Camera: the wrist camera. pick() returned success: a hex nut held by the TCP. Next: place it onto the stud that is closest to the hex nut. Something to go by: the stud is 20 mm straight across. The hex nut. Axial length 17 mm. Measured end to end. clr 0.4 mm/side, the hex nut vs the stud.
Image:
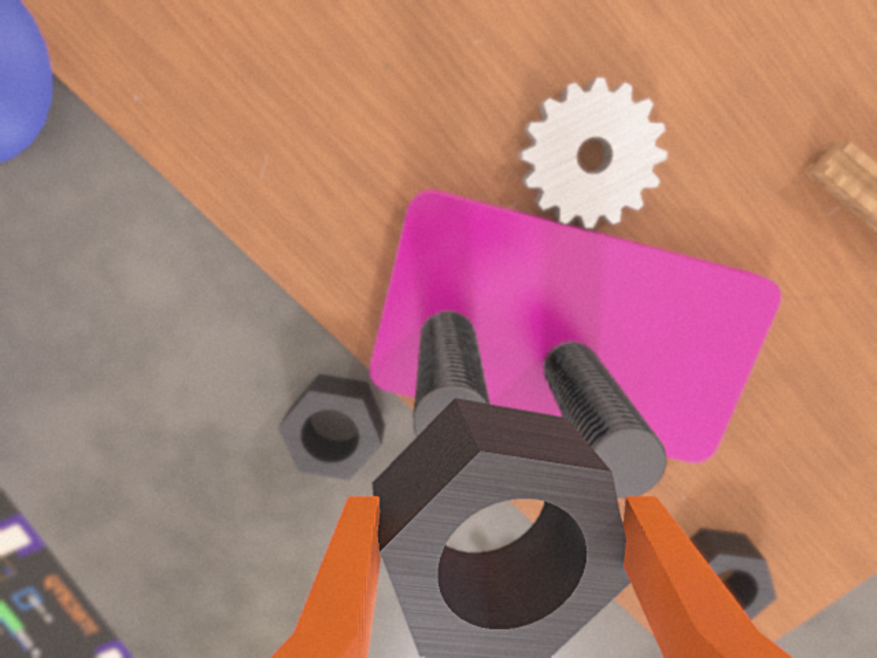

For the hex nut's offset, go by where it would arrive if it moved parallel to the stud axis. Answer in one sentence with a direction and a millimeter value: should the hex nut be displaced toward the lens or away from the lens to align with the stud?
It should be displaced 9.2 mm away from the lens.
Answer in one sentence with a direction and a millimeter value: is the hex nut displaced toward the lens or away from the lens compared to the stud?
It is displaced 9.2 mm toward the lens.
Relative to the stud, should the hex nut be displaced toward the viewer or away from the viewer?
Away from the viewer
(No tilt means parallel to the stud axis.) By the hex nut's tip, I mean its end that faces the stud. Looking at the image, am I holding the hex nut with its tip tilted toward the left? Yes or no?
Yes
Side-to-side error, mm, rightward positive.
4.7 mm
